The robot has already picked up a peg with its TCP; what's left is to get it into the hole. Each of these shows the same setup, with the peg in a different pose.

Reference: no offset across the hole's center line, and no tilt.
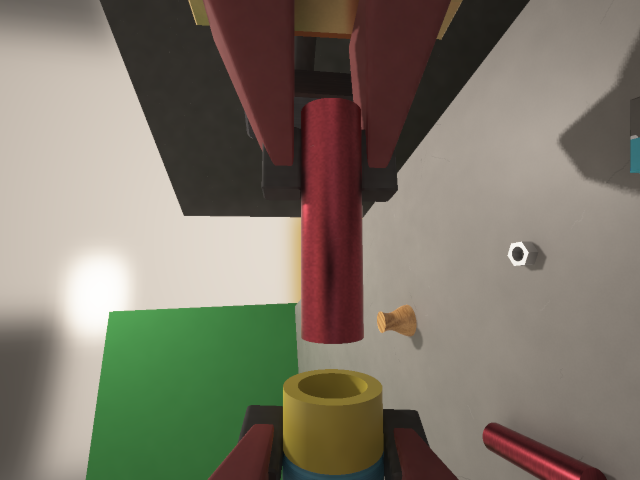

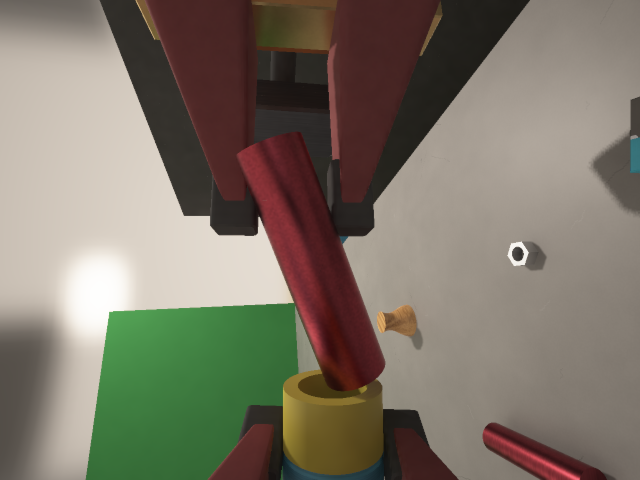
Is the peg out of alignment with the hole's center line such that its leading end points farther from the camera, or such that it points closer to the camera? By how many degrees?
farther, 14 deg
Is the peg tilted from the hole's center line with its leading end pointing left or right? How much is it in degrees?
right, 19 deg
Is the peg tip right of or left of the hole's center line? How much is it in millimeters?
right, 5.8 mm
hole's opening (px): (332, 384)
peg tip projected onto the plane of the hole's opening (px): (355, 384)
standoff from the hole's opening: 3.6 mm

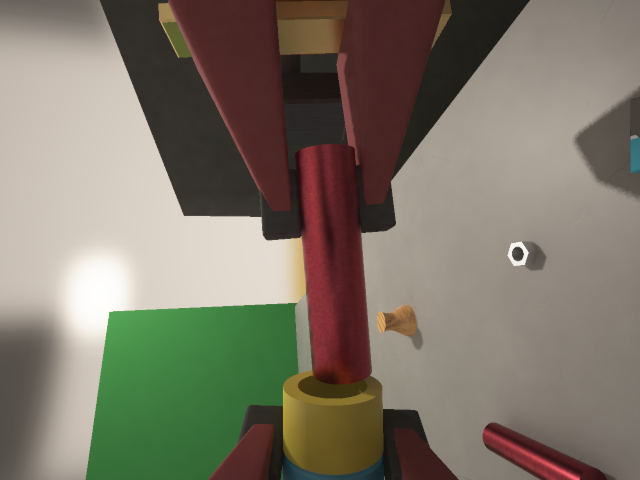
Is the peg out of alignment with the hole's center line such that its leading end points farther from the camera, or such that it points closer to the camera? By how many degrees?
farther, 5 deg
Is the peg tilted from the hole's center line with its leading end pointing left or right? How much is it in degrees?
right, 4 deg
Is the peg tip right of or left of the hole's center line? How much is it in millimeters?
right, 2.6 mm
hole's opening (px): (332, 384)
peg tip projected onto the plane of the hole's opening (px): (342, 376)
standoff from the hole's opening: 1.6 mm

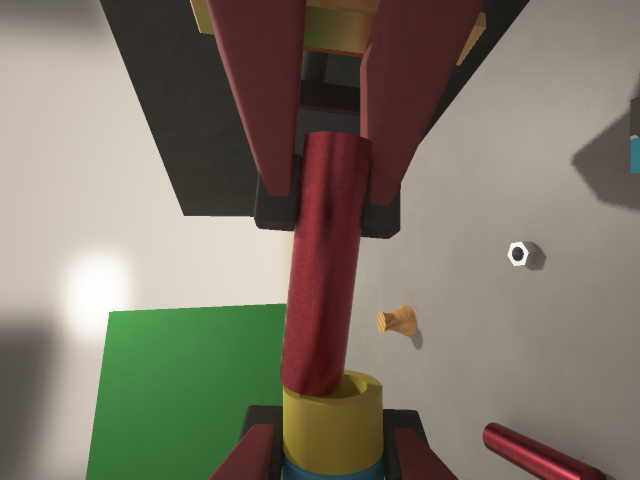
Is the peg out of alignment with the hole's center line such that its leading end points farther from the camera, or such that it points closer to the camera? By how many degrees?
farther, 9 deg
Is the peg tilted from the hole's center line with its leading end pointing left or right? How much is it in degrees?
left, 7 deg
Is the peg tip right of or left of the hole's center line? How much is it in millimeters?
left, 5.5 mm
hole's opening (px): (332, 384)
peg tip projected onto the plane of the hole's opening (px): (311, 385)
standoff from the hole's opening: 1.7 mm

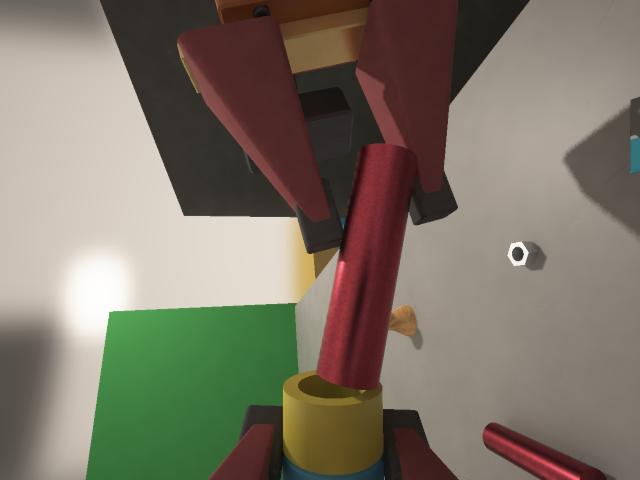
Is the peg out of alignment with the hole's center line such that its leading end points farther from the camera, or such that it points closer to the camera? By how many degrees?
closer, 3 deg
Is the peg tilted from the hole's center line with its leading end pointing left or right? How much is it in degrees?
left, 11 deg
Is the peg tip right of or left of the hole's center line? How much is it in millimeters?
right, 3.7 mm
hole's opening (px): (332, 384)
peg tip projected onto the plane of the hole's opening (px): (347, 384)
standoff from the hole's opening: 1.8 mm

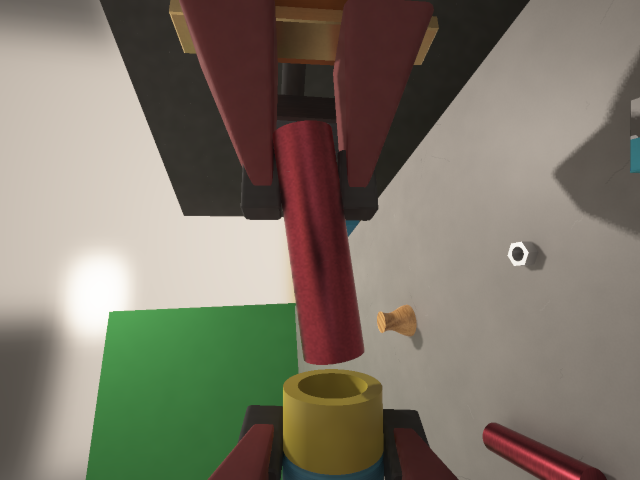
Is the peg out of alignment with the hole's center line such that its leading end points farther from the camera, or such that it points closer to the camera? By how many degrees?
farther, 2 deg
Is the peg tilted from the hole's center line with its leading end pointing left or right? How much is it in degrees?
right, 8 deg
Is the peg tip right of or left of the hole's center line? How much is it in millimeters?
right, 0.4 mm
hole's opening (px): (332, 384)
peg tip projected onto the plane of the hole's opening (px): (334, 381)
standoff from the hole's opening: 7.2 mm

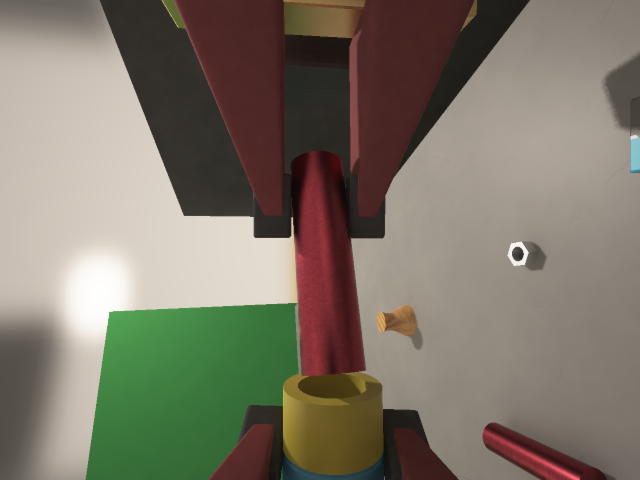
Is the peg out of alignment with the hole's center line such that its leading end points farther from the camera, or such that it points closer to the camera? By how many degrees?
closer, 15 deg
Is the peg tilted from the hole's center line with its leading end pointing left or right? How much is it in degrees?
right, 5 deg
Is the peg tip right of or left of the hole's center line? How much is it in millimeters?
right, 0.3 mm
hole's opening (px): (332, 384)
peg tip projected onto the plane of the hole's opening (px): (333, 387)
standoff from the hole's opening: 3.7 mm

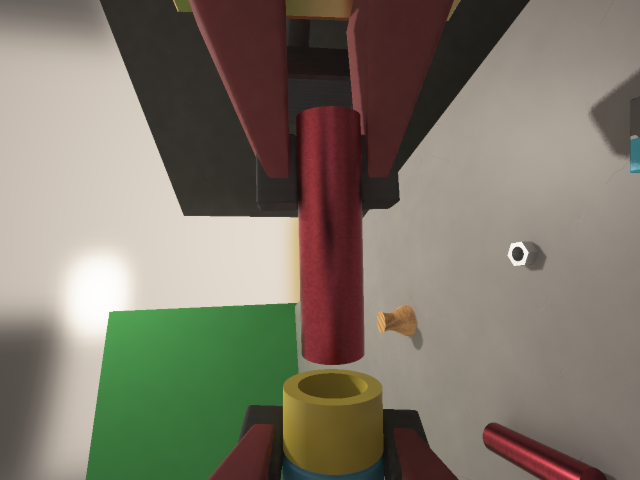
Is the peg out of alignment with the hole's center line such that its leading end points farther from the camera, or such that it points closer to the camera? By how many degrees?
farther, 6 deg
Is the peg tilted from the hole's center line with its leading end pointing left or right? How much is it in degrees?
right, 1 deg
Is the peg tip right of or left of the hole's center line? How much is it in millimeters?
right, 0.2 mm
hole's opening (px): (332, 384)
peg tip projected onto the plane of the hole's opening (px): (333, 384)
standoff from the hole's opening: 8.1 mm
